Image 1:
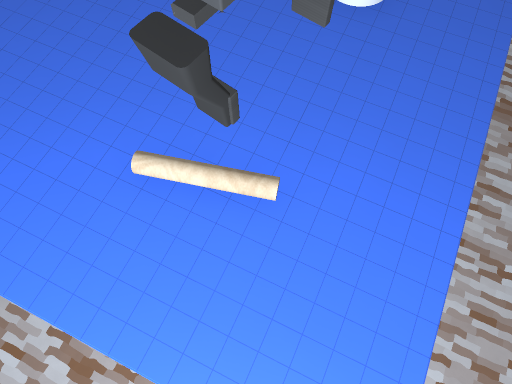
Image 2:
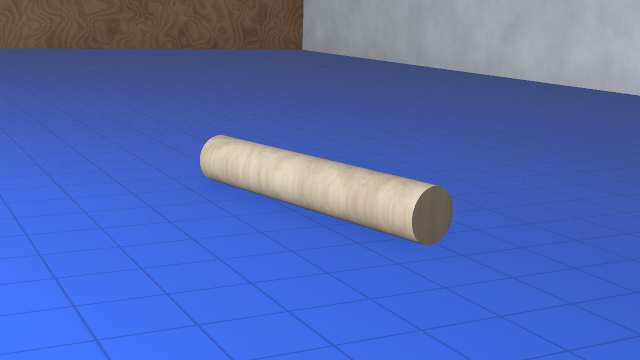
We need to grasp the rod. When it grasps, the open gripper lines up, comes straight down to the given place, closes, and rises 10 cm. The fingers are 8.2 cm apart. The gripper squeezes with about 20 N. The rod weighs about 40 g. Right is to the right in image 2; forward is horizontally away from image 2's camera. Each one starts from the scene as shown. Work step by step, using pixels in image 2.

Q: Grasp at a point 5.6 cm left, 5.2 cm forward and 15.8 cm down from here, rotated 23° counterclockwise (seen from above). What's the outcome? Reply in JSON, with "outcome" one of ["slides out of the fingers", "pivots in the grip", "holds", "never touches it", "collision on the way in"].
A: Open fingertips: (214, 182) and (355, 165)
Their height above the table: 1.3 cm
Way in: clear.
The fingers overlap it by 1.1 cm from their tips.
Width at the pads: 2.3 cm
Once gripped, the pads press on it about 5° from head-on.
Weight: about 40 g
Center of mass: (311, 182), 1.9 cm horizontally from the middle of where it's gripped
The pads can hold that.
Answer: {"outcome": "holds"}

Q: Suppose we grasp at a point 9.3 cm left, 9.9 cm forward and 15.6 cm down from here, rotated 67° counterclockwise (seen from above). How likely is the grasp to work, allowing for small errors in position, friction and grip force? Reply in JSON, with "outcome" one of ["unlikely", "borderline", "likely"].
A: Open fingertips: (200, 165) and (239, 140)
Their height above the table: 1.4 cm
Way in: clear.
The fingers overlap it by 1.0 cm from their tips.
They meet a corner or a slope.
That's too steep for friction to hold.
Answer: {"outcome": "unlikely"}

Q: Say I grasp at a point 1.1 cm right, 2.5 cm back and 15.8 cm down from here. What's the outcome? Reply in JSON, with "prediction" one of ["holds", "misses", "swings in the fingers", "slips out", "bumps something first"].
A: Open fingertips: (355, 221) and (552, 214)
Their height above the table: 1.3 cm
Way in: clear.
The fingers overlap it by 1.1 cm from their tips.
They meet a corner or a slope.
That's too steep for friction to hold.
Answer: {"prediction": "slips out"}

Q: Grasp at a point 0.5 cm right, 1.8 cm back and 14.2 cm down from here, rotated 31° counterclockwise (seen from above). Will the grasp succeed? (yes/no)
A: Open fingertips: (371, 188) and (499, 163)
Their height above the table: 2.8 cm
Way in: clear.
Between the pads: nothing. They close 0.4 cm short of it.
Answer: no

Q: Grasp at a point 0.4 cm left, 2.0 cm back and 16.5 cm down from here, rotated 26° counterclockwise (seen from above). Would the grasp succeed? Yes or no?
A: Open fingertips: (338, 248) and (482, 216)
Their height above the table: 0.6 cm
Way in: clear.
The fingers overlap it by 1.8 cm from their tips.
Width at the pads: 2.4 cm
Once gripped, the pads press on it head-on.
Weight: about 40 g
Center of mass: (311, 182), 6.8 cm horizontally from the middle of where it's gripped
The pads can hold that.
Answer: Yes

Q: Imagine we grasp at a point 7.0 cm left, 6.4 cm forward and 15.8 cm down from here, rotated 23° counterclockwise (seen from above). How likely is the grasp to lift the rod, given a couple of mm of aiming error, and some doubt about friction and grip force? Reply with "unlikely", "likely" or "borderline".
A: Open fingertips: (187, 176) and (328, 161)
Their height above the table: 1.2 cm
Way in: clear.
The fingers overlap it by 1.2 cm from their tips.
Width at the pads: 2.4 cm
Once gripped, the pads press on it about 5° from head-on.
Weight: about 40 g
Center of mass: (311, 182), 3.7 cm horizontally from the middle of where it's gripped
The pads can hold that.
Answer: likely
